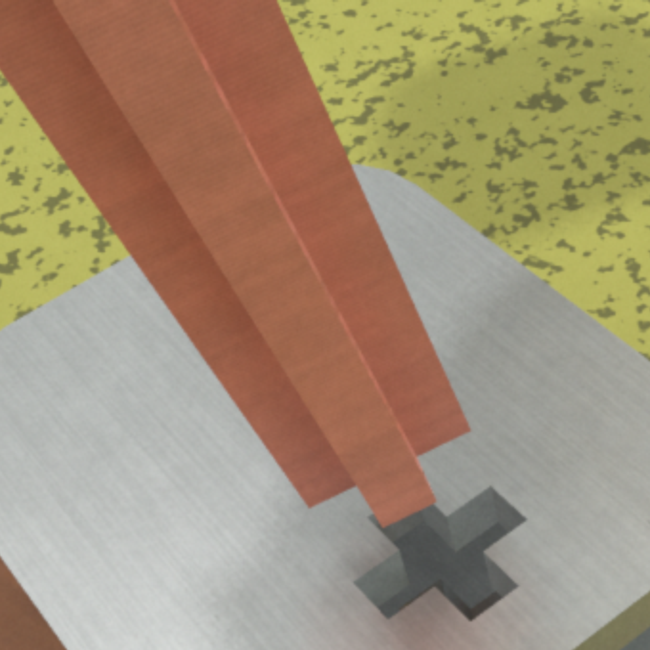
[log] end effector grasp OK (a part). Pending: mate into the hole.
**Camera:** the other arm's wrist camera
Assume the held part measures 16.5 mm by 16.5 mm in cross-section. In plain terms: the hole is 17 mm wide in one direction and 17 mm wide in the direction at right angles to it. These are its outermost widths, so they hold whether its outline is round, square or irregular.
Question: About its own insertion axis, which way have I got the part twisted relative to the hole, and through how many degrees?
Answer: Clockwise, through 18 degrees.

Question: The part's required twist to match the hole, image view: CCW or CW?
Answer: CCW

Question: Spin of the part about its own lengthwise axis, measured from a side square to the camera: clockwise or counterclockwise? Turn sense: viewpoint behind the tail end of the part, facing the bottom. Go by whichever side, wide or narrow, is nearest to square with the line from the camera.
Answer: clockwise

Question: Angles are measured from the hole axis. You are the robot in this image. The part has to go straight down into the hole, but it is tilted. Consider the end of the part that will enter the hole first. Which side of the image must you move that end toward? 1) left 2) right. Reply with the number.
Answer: 1

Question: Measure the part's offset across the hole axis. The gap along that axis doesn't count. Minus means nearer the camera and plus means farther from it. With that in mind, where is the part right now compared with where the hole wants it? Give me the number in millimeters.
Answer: +5.7 mm

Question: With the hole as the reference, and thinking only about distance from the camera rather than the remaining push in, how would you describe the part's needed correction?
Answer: Closer to the camera
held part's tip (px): [382, 451]
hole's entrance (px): [440, 550]
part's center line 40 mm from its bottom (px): [194, 120]
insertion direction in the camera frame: [0.11, 0.57, 0.81]
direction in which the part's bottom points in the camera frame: [0.23, 0.47, 0.85]
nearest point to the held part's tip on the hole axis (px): [423, 488]
